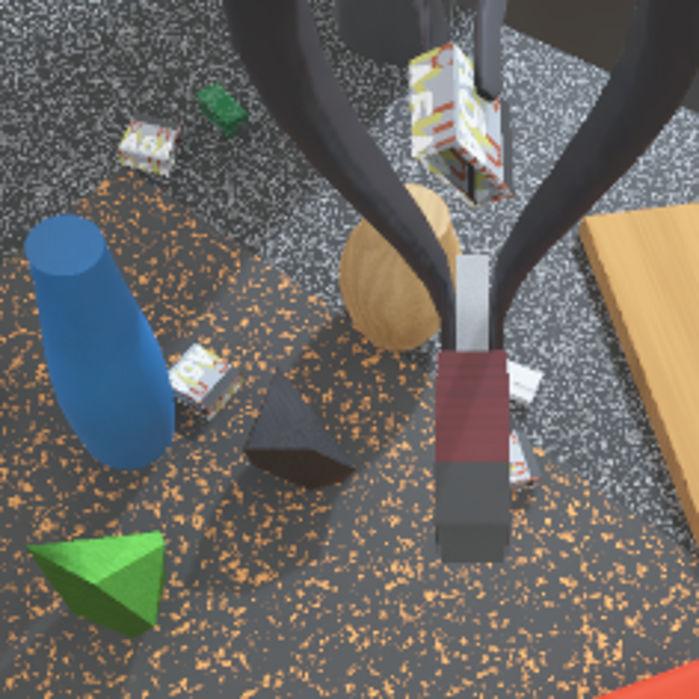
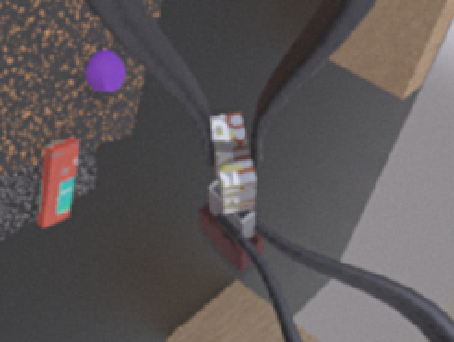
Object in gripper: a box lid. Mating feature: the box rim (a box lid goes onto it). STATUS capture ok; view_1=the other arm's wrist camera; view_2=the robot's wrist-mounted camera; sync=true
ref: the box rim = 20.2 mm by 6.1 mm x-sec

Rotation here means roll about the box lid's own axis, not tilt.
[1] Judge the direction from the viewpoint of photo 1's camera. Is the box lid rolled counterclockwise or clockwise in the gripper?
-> Clockwise
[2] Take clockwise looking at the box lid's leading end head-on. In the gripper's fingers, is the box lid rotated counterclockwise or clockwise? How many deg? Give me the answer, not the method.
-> 11 deg clockwise
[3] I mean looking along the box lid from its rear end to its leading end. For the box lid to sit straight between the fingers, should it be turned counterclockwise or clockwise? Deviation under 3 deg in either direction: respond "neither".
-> Clockwise
